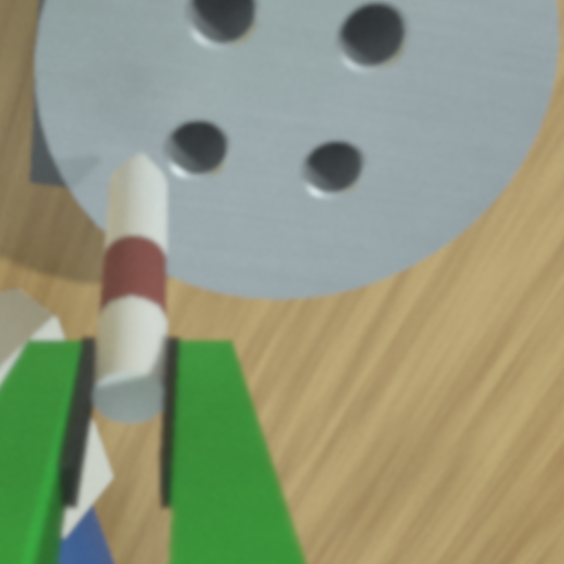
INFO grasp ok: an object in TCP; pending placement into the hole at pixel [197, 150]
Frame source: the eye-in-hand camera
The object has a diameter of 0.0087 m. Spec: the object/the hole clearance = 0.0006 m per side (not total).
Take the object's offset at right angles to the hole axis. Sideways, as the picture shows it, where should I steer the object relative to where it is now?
Further right
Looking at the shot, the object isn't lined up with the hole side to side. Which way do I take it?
Right
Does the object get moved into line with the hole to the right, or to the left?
right
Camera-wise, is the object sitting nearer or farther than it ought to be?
nearer
